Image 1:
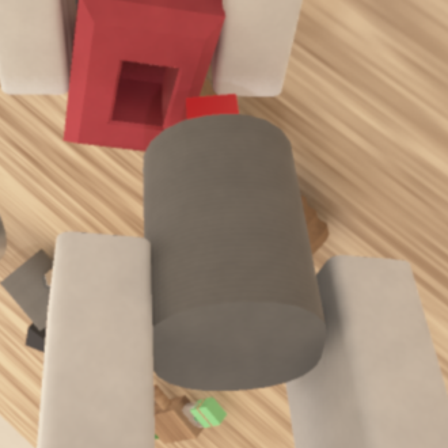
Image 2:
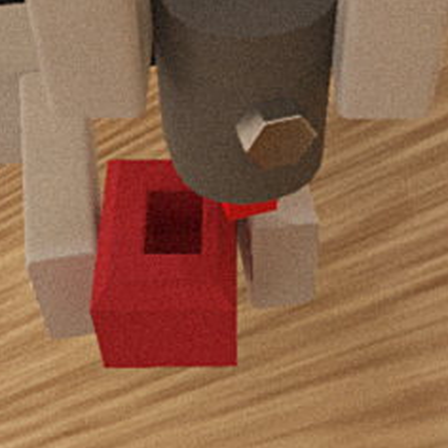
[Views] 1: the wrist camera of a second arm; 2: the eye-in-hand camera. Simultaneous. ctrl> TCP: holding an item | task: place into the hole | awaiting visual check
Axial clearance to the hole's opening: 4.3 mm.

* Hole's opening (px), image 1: [143, 97]
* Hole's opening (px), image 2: [174, 219]
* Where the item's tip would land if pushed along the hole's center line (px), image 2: [242, 210]
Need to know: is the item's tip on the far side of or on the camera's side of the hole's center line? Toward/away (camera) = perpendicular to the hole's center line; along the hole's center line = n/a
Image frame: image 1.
Far side
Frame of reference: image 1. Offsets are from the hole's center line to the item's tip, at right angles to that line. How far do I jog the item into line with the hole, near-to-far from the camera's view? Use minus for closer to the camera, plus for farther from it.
-0.8 mm
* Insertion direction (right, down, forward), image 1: [0.00, -0.81, 0.58]
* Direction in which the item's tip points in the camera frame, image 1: [-0.02, -0.81, 0.58]
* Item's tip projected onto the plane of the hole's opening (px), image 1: [210, 98]
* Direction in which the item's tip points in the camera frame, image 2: [-0.02, 0.61, 0.79]
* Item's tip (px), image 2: [241, 189]
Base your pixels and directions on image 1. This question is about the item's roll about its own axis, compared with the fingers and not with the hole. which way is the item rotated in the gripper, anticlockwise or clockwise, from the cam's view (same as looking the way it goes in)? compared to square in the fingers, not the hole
anticlockwise
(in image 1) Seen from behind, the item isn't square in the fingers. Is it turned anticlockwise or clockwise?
anticlockwise
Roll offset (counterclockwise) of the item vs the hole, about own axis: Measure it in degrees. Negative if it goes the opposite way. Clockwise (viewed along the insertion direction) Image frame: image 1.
17
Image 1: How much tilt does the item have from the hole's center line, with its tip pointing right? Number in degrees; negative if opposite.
-1
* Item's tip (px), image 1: [212, 121]
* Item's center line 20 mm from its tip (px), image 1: [224, 247]
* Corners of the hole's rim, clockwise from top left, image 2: [148, 188], [203, 188], [201, 252], [142, 252]
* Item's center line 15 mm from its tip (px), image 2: [241, 102]
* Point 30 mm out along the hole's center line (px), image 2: [152, 35]
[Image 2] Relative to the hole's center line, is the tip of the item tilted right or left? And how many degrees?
1 degree left
